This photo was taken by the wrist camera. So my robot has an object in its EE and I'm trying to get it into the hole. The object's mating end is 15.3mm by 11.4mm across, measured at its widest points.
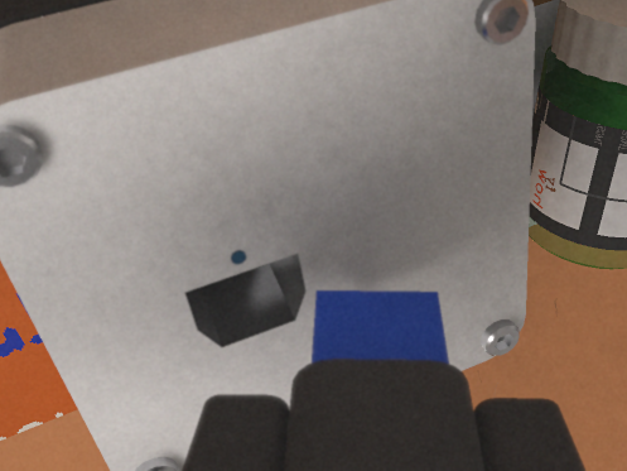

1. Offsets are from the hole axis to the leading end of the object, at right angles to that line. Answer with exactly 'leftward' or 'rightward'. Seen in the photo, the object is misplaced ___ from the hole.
rightward

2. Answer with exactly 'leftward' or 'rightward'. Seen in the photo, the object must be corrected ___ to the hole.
leftward

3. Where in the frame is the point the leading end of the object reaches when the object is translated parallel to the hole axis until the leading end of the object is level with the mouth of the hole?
(346, 274)

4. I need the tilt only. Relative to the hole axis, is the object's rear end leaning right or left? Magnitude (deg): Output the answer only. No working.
left, 20°

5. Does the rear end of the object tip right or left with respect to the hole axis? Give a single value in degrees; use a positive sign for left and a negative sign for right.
20

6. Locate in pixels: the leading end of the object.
(375, 323)

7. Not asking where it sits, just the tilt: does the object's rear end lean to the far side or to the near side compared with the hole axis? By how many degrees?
near side, 8°

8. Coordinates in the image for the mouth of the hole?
(251, 304)

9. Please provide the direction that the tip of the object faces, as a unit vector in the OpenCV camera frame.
[0.02, -0.50, 0.86]

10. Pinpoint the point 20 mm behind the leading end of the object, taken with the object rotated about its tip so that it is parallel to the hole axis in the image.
(449, 446)

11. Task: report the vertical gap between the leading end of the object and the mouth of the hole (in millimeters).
10.5 mm

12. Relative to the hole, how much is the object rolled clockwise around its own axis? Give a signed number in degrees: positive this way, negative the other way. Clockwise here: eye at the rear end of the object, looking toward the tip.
8

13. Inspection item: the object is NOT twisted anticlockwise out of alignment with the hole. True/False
True

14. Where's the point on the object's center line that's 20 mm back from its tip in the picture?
(380, 454)

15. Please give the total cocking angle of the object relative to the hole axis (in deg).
22°
